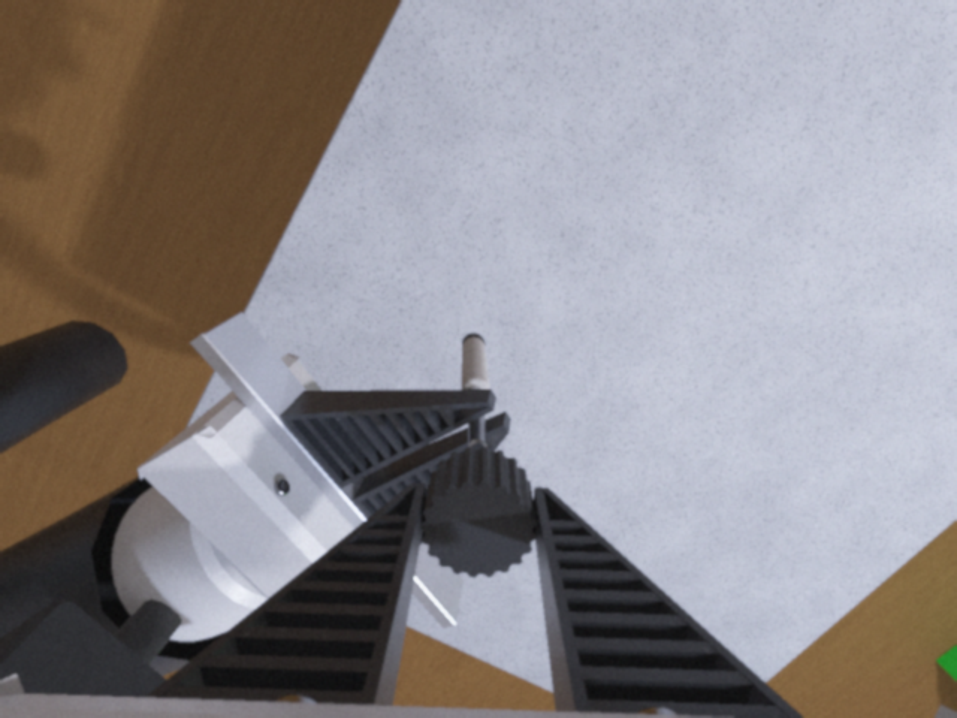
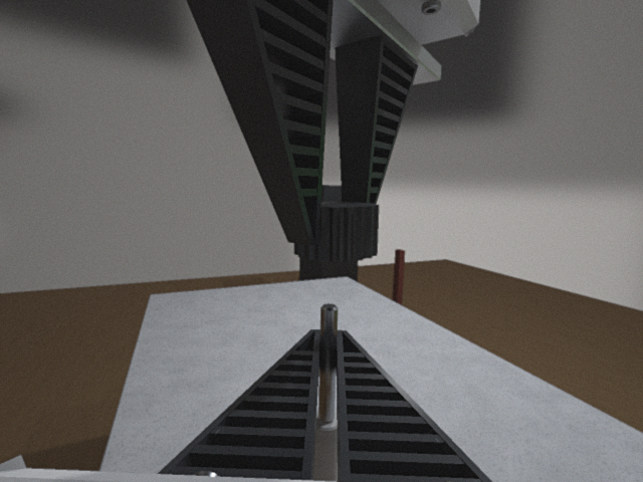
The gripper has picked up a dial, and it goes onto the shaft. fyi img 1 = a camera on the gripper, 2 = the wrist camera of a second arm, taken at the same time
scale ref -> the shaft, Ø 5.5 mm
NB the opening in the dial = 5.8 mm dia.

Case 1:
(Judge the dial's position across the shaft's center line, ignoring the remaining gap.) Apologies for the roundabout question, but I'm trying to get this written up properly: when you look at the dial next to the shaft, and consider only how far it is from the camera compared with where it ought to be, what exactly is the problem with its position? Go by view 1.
It's too far from the camera
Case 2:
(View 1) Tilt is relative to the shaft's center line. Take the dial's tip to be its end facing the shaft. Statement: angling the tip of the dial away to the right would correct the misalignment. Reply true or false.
false
